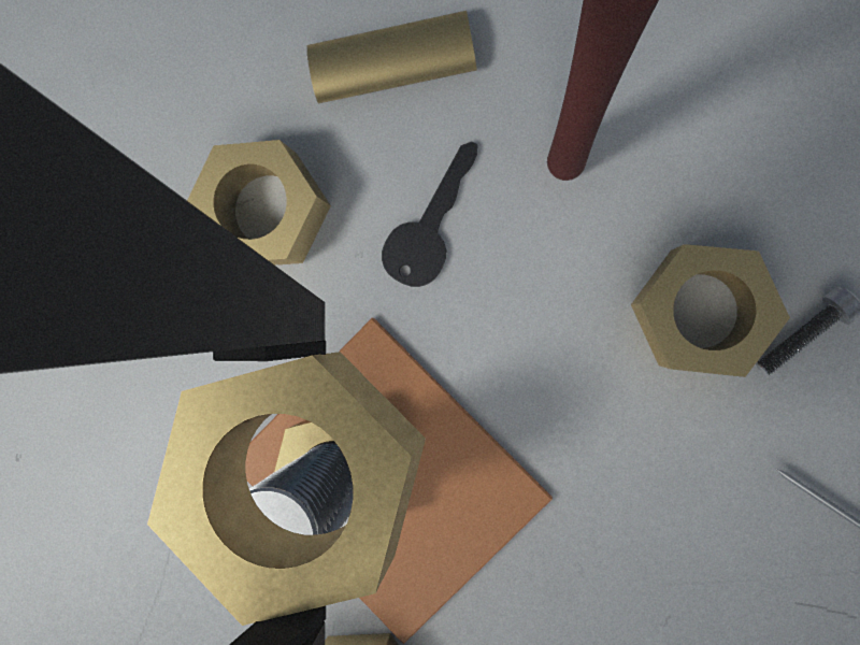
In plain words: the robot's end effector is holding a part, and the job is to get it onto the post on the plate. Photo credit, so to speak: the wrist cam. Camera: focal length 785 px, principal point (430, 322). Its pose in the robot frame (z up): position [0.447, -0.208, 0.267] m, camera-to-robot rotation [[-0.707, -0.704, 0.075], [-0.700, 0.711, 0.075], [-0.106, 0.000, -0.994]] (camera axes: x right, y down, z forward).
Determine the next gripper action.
Move the part 18.9 mm left and 22.6 mm down in the image. Then guide it straight on.

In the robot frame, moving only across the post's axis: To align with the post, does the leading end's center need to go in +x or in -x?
-x

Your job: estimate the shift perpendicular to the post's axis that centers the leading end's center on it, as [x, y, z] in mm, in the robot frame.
[-2.5, 29.4, 0.0]

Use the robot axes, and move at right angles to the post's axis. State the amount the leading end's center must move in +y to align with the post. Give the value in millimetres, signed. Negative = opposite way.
+29.4

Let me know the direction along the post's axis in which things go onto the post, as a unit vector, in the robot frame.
[0.00, 0.00, -1.00]

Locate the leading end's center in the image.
(310, 468)

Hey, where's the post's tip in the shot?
(266, 538)

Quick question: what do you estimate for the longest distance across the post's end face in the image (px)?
95 px

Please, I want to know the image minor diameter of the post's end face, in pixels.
91 px

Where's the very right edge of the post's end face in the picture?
(313, 540)

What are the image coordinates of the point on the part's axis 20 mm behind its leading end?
(277, 490)

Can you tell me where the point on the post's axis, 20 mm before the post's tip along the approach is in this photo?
(236, 565)

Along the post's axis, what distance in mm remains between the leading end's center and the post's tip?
33.4 mm

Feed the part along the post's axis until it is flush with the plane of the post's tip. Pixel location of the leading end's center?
(348, 441)

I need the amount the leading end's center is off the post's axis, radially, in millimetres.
29.5 mm

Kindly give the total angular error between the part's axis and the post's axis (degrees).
0°
